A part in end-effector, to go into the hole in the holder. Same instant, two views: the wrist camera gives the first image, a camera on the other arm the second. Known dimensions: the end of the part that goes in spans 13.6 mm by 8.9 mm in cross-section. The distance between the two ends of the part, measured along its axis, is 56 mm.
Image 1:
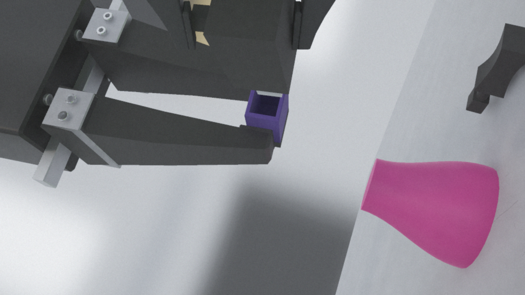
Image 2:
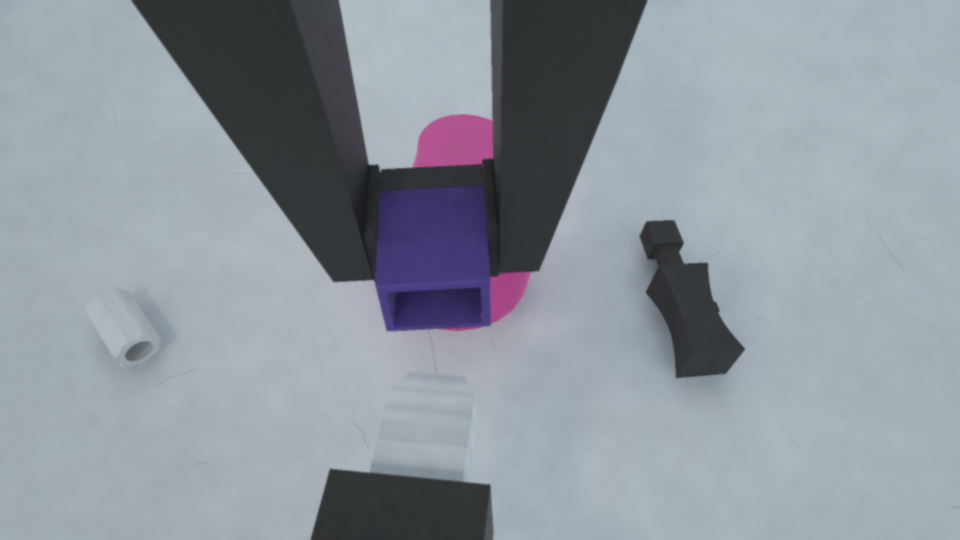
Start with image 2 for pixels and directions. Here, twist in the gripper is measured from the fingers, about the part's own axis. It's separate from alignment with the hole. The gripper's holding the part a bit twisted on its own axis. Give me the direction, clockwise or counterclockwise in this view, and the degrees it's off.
Clockwise, 11°

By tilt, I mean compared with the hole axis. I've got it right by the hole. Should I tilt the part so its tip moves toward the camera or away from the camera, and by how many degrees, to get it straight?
Tip toward the camera, 2°

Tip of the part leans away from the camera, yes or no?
Yes

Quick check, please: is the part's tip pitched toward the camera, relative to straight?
No

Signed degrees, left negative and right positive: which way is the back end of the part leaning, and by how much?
-10°

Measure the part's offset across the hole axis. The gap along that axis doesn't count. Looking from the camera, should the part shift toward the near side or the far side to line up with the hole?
Near side
